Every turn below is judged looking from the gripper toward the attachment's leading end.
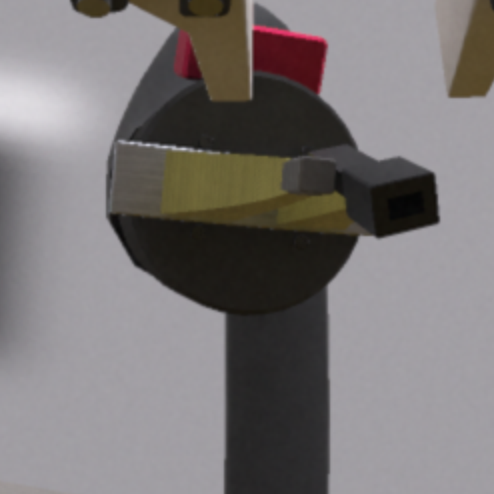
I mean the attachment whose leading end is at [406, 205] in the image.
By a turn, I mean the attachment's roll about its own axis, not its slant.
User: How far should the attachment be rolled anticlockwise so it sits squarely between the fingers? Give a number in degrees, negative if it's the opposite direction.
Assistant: 17
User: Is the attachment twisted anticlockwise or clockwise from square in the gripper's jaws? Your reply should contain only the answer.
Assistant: clockwise
